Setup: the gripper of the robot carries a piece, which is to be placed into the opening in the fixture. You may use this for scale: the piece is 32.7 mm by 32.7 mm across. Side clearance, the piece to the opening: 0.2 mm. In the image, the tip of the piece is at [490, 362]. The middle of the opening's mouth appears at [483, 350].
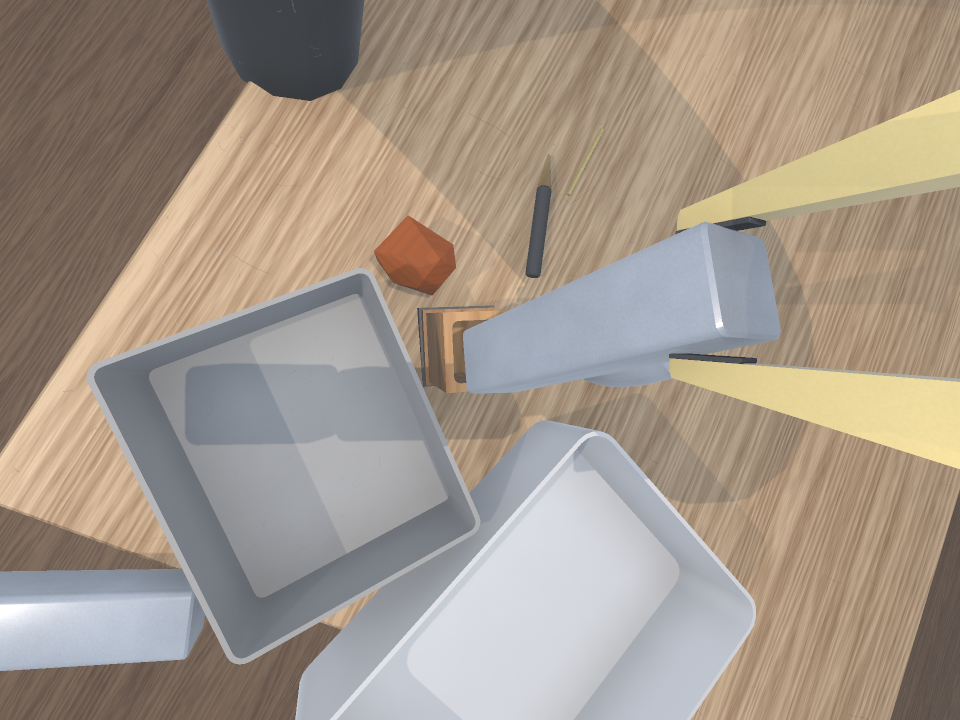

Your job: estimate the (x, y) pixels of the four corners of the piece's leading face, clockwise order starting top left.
[463, 332], [511, 334], [516, 390], [467, 391]
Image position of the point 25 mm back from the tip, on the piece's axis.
[519, 352]
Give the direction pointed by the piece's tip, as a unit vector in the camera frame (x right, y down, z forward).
[-0.53, 0.17, 0.83]
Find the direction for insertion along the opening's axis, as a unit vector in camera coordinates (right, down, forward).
[-0.30, -0.09, 0.95]
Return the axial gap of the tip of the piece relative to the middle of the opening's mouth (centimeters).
0.85
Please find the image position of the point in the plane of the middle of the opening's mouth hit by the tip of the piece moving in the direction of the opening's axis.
[485, 360]
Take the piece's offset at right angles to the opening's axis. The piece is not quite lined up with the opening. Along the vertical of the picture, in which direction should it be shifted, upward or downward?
Upward
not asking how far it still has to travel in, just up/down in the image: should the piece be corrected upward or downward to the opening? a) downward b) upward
b
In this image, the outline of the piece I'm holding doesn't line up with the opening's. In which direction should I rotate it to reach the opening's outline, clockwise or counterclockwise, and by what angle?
Counterclockwise, 4.0°.
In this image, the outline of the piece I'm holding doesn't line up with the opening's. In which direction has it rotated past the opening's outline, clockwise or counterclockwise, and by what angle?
Clockwise, 4.0°.
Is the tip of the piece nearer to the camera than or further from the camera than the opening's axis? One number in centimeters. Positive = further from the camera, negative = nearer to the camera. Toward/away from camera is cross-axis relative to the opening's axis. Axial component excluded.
+0.27
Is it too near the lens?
No
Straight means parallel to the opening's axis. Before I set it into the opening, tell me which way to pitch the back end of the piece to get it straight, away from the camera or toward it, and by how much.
Toward the camera by 11.4°
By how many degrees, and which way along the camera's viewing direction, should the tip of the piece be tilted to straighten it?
11.4° away from the camera
